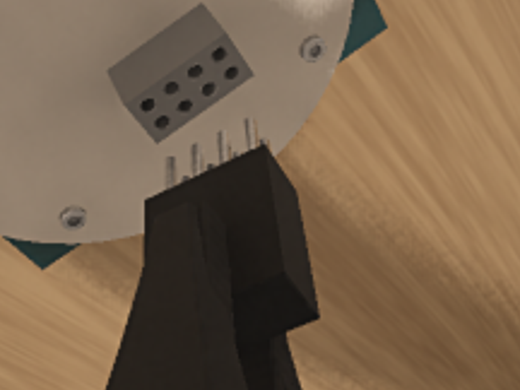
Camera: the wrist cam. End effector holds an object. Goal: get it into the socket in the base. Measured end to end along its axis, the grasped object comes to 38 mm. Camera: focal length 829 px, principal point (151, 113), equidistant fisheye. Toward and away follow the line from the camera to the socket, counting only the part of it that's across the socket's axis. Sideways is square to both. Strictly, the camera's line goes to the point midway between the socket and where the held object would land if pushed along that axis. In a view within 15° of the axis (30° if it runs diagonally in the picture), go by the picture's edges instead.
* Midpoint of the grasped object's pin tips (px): (217, 151)
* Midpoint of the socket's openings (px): (190, 89)
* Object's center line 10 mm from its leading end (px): (220, 190)
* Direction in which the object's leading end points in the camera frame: [0.01, -0.58, 0.82]
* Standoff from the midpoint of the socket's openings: 13 mm
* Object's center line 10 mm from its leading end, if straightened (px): (239, 188)

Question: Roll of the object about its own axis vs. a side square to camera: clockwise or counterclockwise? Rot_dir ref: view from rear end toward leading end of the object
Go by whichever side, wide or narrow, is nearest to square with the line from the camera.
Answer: Counterclockwise

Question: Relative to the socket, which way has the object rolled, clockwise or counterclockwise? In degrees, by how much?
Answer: 0°

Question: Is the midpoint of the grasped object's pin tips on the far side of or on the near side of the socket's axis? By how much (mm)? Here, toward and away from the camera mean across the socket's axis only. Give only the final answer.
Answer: 4 mm to the far side

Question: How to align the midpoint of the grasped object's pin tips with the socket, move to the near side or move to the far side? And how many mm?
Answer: 4 mm to the near side
